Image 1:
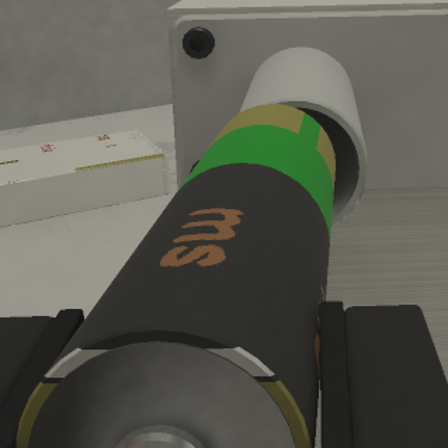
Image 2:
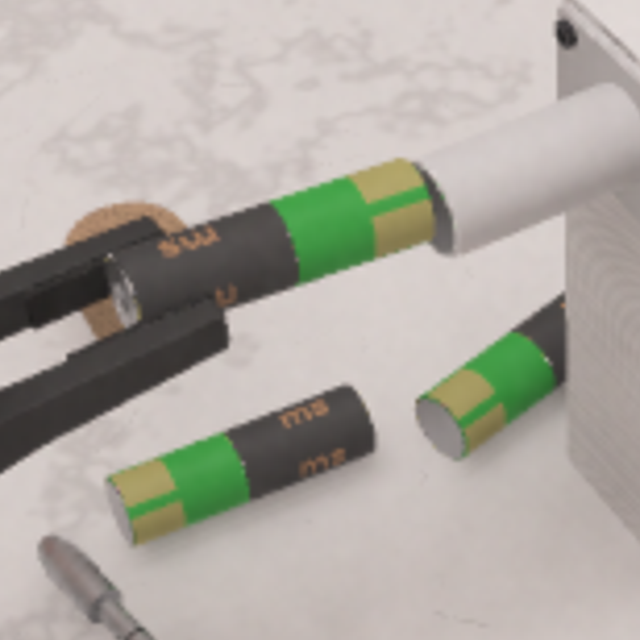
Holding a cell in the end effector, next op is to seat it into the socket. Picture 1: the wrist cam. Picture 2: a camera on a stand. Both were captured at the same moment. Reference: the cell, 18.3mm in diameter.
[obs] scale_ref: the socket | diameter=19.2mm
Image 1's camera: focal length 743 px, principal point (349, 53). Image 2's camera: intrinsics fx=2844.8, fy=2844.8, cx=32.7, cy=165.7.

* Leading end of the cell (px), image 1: (273, 164)
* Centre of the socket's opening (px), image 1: (295, 169)
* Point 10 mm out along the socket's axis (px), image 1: (293, 193)
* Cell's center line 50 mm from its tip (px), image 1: (209, 341)
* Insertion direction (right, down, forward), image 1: [-0.05, -0.17, 0.98]
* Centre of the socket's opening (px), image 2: (430, 210)
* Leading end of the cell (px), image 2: (415, 199)
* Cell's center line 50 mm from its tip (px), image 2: (191, 274)
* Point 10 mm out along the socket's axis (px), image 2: (387, 228)
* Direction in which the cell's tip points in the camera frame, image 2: [0.93, -0.30, 0.22]
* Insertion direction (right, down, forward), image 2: [0.91, -0.35, 0.23]
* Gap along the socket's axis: 1.7 mm
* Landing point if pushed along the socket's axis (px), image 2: (422, 196)
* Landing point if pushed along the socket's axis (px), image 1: (274, 160)
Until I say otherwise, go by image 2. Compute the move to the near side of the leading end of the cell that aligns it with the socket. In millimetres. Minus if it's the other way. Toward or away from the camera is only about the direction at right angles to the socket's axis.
+1.2
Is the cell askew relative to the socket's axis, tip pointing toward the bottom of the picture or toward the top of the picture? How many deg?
Down, 3°
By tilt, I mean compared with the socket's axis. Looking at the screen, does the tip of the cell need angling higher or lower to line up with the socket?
Higher
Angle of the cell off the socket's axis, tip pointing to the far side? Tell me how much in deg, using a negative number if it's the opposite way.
0
